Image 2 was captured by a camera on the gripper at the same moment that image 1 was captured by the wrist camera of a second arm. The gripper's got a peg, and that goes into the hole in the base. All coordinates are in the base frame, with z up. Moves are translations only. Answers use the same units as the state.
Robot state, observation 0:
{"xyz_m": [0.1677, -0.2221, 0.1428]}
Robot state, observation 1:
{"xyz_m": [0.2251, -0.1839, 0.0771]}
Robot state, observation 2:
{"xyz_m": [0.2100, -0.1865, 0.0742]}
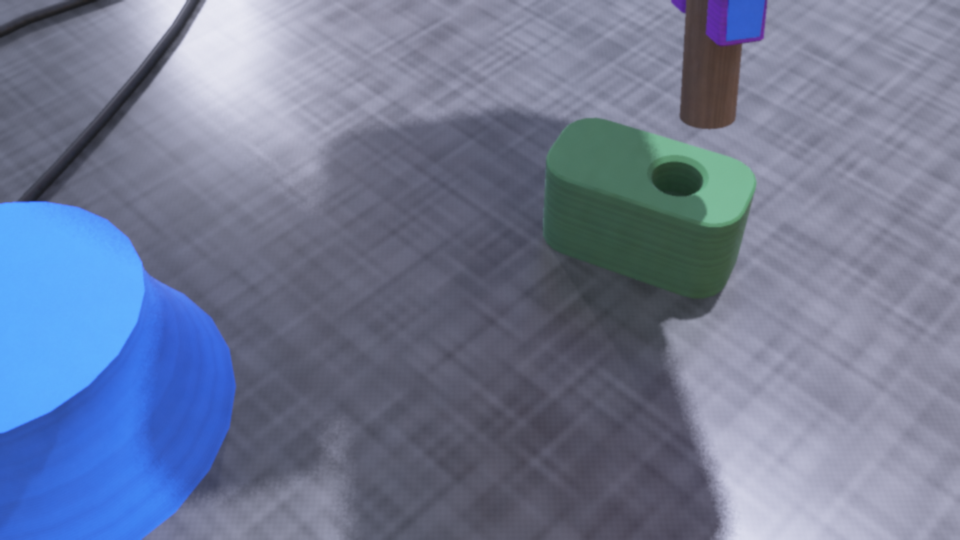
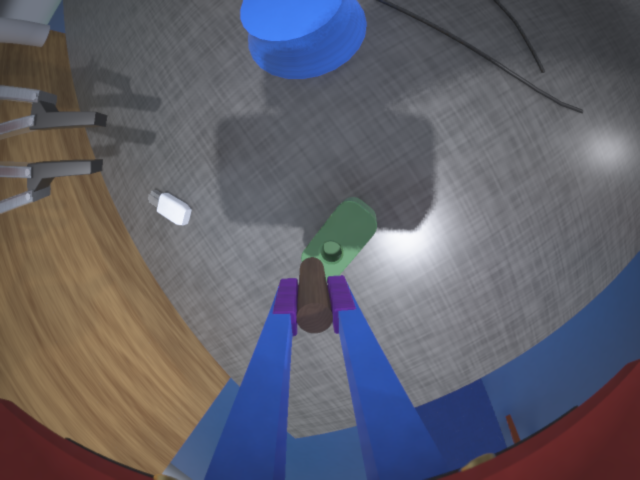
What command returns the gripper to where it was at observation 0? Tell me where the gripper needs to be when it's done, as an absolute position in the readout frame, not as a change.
[0.1677, -0.2221, 0.1428]
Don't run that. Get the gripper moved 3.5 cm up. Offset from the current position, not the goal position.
[0.0000, 0.0000, 0.0350]
